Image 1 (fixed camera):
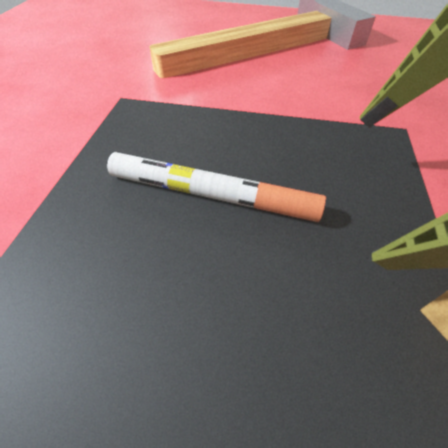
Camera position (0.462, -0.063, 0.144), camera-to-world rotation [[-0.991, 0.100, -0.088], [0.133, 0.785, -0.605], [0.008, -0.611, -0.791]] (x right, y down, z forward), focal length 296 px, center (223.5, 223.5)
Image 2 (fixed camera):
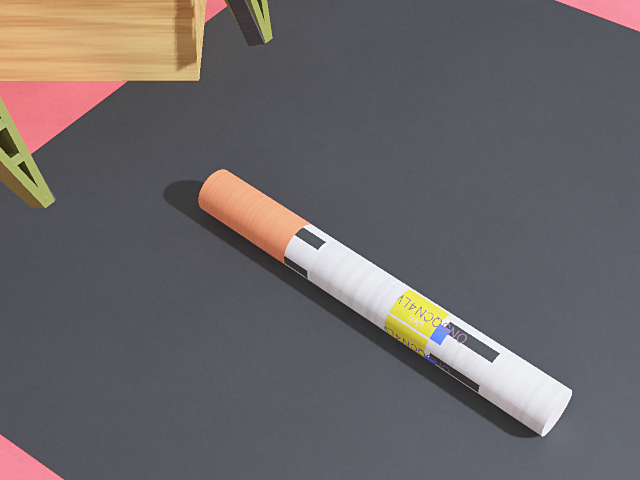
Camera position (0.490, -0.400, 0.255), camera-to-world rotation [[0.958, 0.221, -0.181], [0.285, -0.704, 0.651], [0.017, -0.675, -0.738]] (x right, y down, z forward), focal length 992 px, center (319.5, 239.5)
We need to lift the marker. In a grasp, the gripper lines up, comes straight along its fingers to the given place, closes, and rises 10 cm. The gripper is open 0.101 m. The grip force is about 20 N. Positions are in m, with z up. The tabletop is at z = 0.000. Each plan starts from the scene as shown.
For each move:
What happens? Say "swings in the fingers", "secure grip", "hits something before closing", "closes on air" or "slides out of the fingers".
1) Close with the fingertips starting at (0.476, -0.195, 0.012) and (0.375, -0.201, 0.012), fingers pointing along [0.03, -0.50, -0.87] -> slides out of the fingers
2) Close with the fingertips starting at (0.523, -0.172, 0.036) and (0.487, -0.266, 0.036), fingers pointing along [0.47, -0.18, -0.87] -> closes on air
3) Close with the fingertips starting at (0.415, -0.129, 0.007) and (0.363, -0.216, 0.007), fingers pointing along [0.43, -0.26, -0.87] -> secure grip
